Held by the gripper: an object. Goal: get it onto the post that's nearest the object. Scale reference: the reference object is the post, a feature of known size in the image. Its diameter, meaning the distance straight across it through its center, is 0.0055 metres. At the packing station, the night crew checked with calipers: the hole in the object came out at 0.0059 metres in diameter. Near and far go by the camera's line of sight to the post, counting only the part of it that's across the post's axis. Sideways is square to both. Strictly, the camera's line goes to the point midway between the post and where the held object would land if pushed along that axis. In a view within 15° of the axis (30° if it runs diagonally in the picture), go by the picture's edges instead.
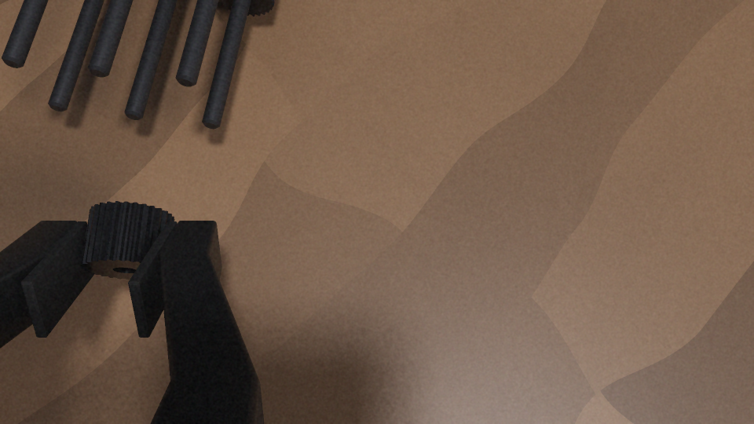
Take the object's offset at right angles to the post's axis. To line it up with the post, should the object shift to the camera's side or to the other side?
the camera's side
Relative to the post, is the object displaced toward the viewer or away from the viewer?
Away from the viewer
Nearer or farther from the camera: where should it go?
nearer
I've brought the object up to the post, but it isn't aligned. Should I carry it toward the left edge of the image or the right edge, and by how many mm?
The right edge, 4 mm
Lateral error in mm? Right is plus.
-4 mm
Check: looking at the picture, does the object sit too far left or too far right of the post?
Too far left
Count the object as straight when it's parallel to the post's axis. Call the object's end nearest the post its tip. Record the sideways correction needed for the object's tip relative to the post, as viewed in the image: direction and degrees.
Right, 7°
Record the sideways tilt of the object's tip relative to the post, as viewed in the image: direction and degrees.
Left, 7°
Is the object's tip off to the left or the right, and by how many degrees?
The left, 7°
